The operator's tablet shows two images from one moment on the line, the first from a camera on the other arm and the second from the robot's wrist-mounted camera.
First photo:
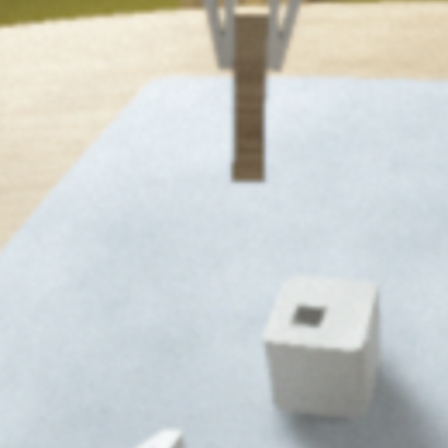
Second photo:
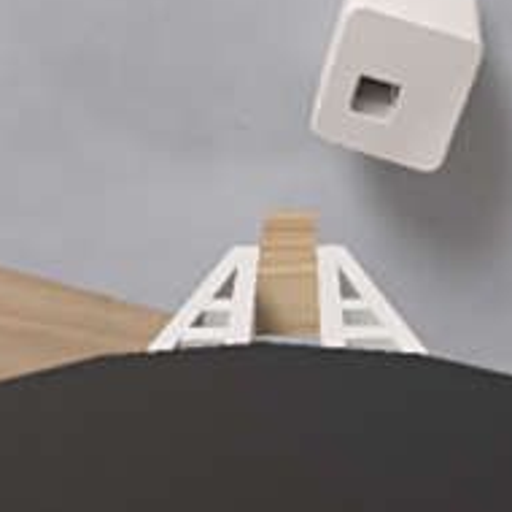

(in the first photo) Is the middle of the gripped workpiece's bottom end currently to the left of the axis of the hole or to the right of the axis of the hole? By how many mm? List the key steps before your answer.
Tip at (248, 180), hole at (308, 316)
Gap along the axis ≈ 44.5 mm
Pushed straight in, it lands at (267, 326)
Its miss has a component of 42.6 px to the left
Scale that way ≈ 3.74 px/mm
Offset = 42.6 / 3.74 = 11.4 mm
=> 11.4 mm left
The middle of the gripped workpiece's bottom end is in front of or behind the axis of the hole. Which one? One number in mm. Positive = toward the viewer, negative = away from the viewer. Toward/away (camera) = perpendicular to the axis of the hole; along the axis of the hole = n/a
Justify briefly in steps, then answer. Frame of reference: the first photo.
The first photo: tip at (248, 180), hole at (308, 316)
The second photo: tip at (290, 236), hole at (374, 99)
Let g be the gap along the axis, d the offset away from the first photo's camera, and s the offset to the right in the first photo
s ≈ -11.4 mm
In the first photo it looks 32.9 mm out along the axis: 0.78 g + 0.63 d + 0.02 s = 32.9
In the second photo it looks 22.6 mm out along the axis: 0.43 g - 0.9 d - 0.1 s = 22.6
Solving: g = 44.5 mm, d = -2.6 mm
=> 2.6
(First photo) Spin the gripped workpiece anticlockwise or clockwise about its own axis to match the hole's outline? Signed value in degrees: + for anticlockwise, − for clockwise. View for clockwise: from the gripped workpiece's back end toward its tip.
-18
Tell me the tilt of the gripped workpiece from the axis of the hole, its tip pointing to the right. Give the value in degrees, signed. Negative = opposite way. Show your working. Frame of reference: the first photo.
Tip at (248, 180)
30 mm back along its center line: (250, 51)
If it were straight, that would be at (234, 60)
The difference has a component of 15.5 px to the right
At about 4.48 px/mm, that's 15.5 / 4.48 = 3.5 mm
Its back end leans asin(3.5 / 30) = 7° that way, so its tip points to the left
=> -7
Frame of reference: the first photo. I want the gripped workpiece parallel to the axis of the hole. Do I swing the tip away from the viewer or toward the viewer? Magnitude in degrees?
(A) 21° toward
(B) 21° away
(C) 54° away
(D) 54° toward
B
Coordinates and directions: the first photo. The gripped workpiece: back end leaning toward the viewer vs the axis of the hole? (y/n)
No
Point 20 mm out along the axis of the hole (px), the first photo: (303, 254)
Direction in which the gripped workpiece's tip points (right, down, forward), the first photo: [-0.04, 0.97, 0.26]
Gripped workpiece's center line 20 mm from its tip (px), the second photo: (289, 267)
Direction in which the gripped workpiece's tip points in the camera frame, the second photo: [0.01, -0.03, 1.00]
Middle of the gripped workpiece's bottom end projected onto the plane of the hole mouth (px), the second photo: (316, 110)
